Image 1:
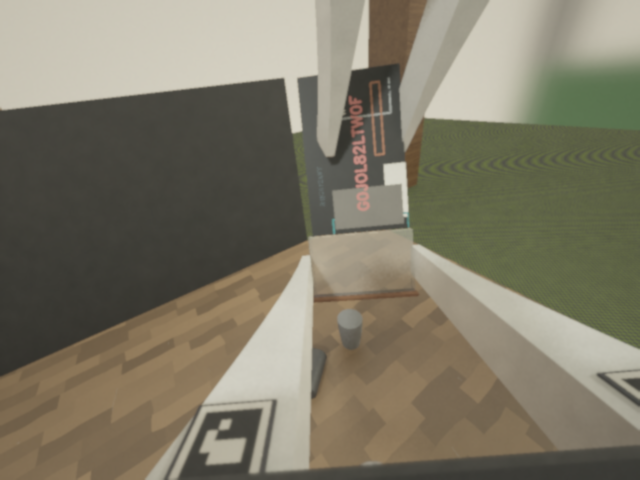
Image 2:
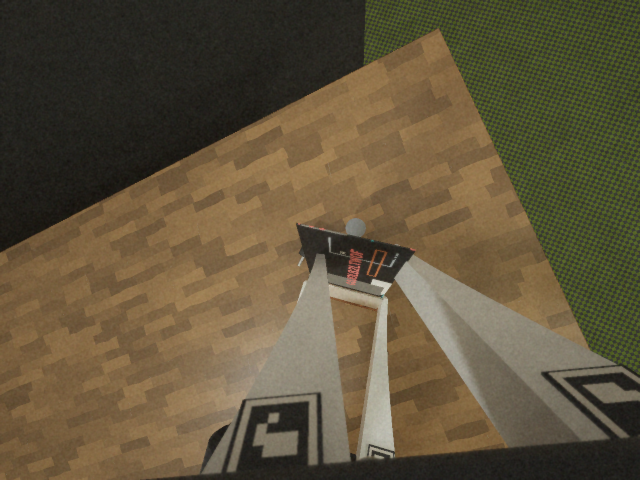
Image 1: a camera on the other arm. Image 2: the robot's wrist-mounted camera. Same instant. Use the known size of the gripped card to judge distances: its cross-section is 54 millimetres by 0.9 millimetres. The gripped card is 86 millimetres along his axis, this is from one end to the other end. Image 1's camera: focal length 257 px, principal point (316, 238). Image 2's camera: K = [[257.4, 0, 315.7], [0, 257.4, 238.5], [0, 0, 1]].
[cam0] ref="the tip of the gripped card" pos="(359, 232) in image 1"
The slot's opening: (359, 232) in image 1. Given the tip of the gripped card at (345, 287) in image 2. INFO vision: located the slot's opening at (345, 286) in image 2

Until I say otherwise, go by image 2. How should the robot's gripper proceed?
It's lined up and straight, so guide it straight in.

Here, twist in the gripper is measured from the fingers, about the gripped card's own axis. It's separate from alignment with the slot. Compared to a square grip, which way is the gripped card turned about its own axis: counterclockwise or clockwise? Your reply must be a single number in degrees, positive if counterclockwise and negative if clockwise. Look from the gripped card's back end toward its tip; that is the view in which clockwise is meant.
-21
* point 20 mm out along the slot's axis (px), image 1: (356, 197)
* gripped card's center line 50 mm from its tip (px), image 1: (352, 140)
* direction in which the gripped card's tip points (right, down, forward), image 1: [0.10, 0.99, 0.11]
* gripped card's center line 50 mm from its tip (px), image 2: (349, 264)
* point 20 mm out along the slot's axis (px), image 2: (346, 278)
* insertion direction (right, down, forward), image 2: [0.06, 0.43, 0.90]
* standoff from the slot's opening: 0 mm
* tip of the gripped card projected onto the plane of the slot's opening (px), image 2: (345, 287)
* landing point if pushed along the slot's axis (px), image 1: (360, 232)
